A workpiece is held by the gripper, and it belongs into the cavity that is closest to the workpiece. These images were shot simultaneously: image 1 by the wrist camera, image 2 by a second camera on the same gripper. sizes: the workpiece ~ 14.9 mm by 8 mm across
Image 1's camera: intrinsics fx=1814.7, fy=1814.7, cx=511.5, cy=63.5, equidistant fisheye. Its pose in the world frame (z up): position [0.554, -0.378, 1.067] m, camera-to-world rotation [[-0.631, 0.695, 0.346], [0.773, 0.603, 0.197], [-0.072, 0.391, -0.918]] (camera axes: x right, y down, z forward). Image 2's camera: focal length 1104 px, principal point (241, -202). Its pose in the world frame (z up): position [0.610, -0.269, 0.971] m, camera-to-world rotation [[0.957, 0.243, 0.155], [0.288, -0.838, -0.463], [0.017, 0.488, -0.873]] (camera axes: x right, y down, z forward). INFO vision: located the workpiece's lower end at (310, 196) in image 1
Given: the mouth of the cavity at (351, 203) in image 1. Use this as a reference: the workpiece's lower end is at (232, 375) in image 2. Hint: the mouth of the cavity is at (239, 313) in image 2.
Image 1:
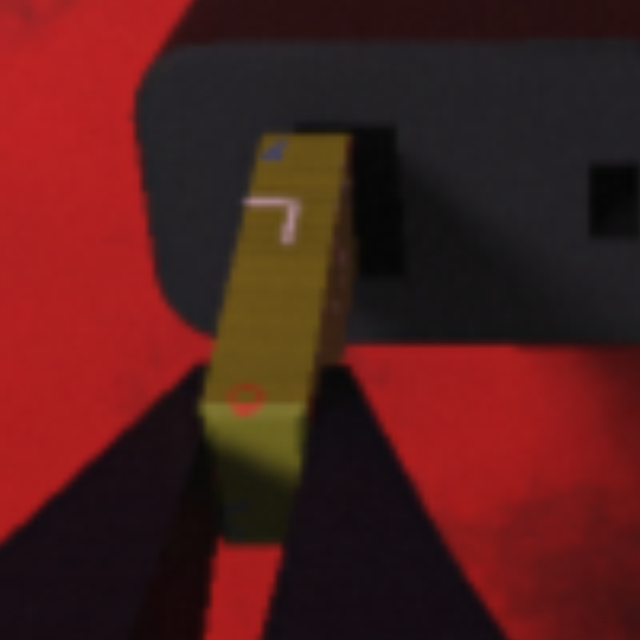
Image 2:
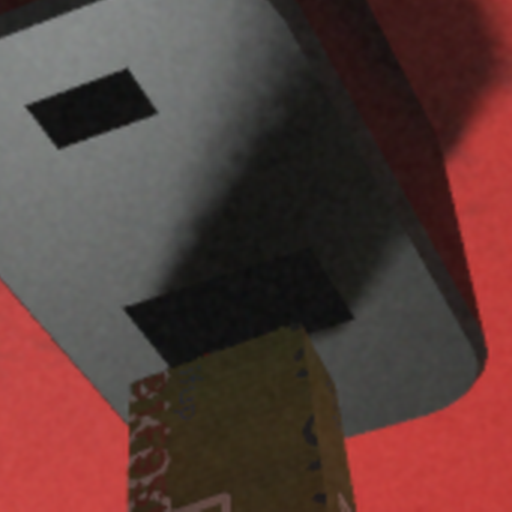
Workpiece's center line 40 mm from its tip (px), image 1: (263, 470)
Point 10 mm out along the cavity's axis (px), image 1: (335, 252)
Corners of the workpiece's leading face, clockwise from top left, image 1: (273, 136), (340, 136), (347, 253), (282, 253)
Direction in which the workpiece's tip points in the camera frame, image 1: [0.00, -0.47, 0.88]
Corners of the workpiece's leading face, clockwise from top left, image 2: (143, 378), (293, 323), (321, 373), (174, 425)
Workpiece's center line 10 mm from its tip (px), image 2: (241, 493)
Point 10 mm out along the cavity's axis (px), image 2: (241, 432)
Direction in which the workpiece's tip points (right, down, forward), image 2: [-0.07, -0.40, 0.92]
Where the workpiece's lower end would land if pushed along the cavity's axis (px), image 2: (232, 344)
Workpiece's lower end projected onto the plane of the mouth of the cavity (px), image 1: (315, 182)

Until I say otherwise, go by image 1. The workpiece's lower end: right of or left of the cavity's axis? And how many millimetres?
Left, 4 mm

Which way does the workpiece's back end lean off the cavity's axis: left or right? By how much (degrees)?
Right, 5.6°

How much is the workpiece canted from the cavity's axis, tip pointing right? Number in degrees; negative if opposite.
-5.6

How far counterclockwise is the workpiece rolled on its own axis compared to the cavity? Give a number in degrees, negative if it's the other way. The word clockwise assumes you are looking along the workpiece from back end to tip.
-2.5

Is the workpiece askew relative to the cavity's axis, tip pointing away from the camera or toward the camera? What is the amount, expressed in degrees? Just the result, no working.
Toward, 3.4°

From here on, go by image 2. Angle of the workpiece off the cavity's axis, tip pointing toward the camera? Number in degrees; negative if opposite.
-5.7

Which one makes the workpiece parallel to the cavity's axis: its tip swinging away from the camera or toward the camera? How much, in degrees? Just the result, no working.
Toward, 5.7°
